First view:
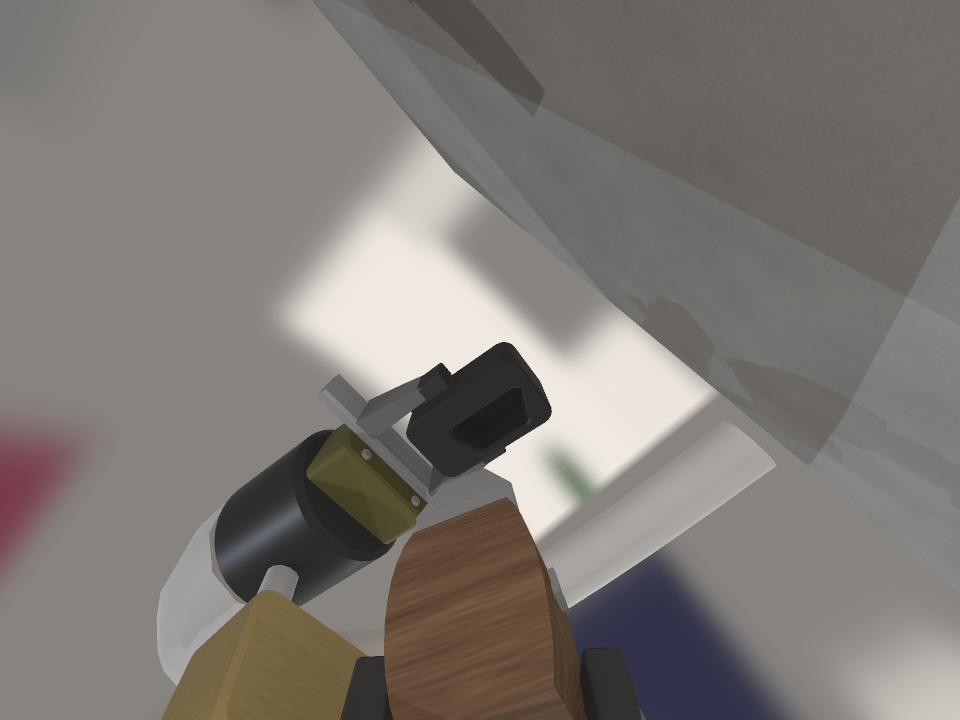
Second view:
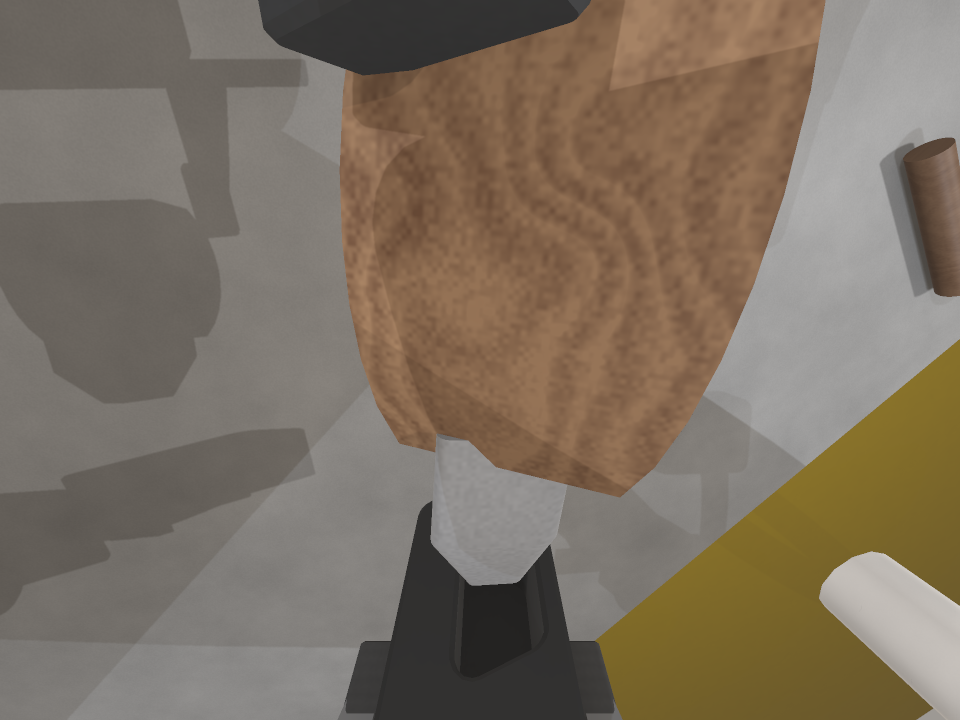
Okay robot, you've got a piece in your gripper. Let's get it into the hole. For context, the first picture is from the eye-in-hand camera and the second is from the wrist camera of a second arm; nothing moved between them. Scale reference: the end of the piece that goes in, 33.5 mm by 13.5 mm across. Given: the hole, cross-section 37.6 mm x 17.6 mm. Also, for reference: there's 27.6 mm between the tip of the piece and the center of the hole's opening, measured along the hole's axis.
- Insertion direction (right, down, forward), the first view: [-0.02, -0.36, 0.93]
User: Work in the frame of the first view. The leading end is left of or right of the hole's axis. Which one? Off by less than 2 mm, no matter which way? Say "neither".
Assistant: Left
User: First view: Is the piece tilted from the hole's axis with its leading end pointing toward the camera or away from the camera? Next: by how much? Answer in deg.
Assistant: 2.1 degrees toward
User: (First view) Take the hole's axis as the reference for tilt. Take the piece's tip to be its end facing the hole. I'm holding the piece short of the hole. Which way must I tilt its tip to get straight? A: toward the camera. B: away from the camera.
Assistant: B
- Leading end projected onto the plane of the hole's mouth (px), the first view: (467, 440)
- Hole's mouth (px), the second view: (498, 574)
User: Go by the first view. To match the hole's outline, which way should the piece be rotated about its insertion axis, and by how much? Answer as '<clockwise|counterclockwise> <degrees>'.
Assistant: counterclockwise 15.0
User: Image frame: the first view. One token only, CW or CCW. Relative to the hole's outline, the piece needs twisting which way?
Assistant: CCW
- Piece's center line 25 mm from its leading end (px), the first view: (473, 541)
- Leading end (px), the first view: (466, 483)
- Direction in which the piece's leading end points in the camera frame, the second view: [-0.09, 0.94, 0.32]
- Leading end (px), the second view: (504, 542)
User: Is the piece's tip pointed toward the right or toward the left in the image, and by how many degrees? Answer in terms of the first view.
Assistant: Toward the left, 6.0°
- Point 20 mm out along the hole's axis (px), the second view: (500, 507)
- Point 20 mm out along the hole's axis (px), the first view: (497, 451)
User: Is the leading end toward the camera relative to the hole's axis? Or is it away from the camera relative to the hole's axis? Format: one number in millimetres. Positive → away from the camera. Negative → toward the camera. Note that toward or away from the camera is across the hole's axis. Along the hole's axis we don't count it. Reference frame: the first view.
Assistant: 8
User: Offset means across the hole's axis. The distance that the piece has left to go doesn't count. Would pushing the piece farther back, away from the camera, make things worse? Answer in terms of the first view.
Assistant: Yes
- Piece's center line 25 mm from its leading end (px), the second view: (525, 399)
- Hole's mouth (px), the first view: (494, 423)
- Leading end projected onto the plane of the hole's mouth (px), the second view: (500, 647)
